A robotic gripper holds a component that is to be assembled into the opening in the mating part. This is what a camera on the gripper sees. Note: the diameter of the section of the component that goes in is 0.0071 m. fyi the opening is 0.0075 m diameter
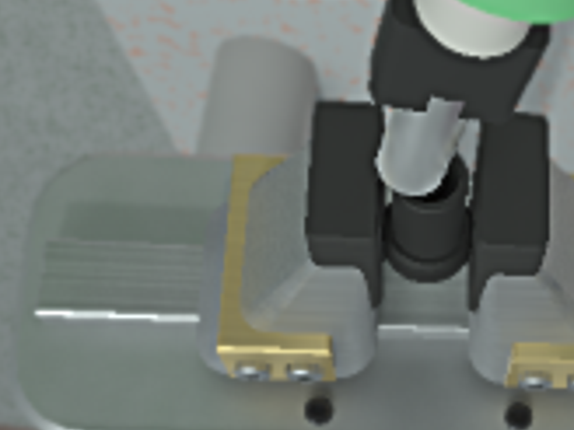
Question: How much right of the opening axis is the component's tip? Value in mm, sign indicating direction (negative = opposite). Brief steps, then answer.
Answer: Tip at (410, 166), opening at (430, 176)
Gap along the axis ≈ 28.5 mm
Pushed straight in, it lands at (409, 261)
Its miss has a component of 18.5 px left
Scale that way ≈ 7.92 px/mm
Offset = 18.5 / 7.92 = 2.3 mm
Answer: -2.3
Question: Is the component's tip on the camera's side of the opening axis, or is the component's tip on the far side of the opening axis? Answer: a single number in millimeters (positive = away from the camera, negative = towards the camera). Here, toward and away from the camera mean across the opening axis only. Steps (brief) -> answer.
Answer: Tip at (410, 166), opening at (430, 176)
Gap along the axis ≈ 28.5 mm
Pushed straight in, it lands at (409, 261)
Its miss has a component of 86.6 px towards the camera
Scale that way ≈ 7.29 px/mm
Offset = 86.6 / 7.29 = 11.9 mm
Answer: -11.9
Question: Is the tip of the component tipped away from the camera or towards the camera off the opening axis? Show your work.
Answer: If it were straight, the component would be seen about 25° from end-on
It's seen about 30° from end-on
Its rear end leans 30 - 25 = 5° away from the camera, so its tip points towards the camera
Answer: towards
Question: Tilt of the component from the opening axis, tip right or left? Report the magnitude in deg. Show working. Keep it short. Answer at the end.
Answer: Tip at (410, 166)
20 mm back along its center line: (452, 59)
If it were straight, that would be at (411, 69)
The difference has a component of 40.5 px right
At about 11.51 px/mm, that's 40.5 / 11.51 = 3.5 mm
Its rear end leans asin(3.5 / 20) = 10° that way, so its tip points left
Answer: 10° left
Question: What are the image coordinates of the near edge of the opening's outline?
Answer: (429, 202)
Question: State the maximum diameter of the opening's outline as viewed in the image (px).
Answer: 58
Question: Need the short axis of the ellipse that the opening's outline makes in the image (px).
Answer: 53
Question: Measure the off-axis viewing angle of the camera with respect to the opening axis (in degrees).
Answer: 24
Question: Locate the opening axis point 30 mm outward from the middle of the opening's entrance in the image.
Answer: (436, 57)
